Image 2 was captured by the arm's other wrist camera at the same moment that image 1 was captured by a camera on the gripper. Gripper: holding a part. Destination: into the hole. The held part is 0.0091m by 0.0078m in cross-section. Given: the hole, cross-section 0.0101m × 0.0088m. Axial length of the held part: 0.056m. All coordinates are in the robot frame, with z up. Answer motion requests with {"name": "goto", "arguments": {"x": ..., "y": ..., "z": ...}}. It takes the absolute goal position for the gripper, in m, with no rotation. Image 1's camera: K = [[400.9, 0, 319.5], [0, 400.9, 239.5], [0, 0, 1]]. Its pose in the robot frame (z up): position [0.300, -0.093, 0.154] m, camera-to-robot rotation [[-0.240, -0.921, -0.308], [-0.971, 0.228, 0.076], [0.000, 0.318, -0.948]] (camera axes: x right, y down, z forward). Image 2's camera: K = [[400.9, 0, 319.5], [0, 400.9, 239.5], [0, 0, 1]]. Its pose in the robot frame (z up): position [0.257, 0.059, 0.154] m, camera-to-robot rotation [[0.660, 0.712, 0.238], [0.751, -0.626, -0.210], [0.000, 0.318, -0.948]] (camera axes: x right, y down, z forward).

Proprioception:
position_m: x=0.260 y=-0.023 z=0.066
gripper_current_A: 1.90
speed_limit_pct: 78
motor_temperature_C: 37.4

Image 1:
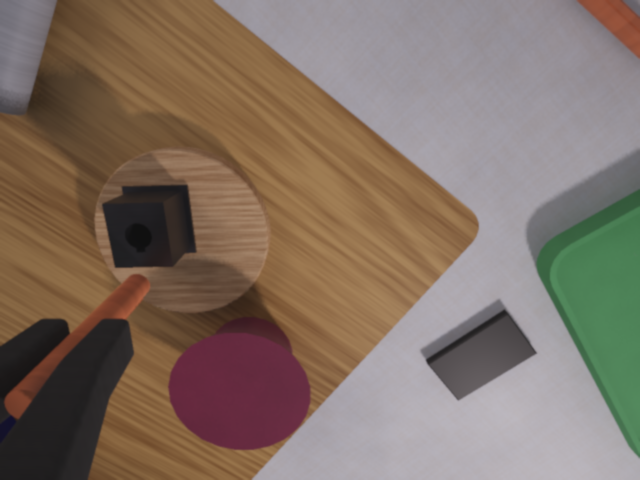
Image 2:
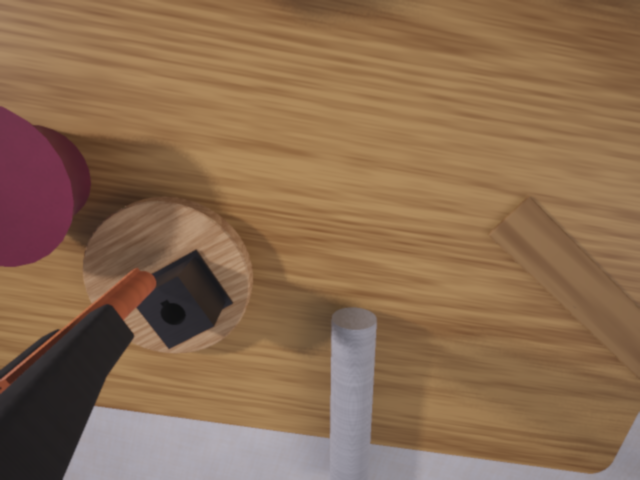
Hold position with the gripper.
{"name": "goto", "arguments": {"x": 0.260, "y": -0.023, "z": 0.066}}
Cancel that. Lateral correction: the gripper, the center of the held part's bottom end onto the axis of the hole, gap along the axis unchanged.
{"name": "goto", "arguments": {"x": 0.275, "y": -0.027, "z": 0.066}}
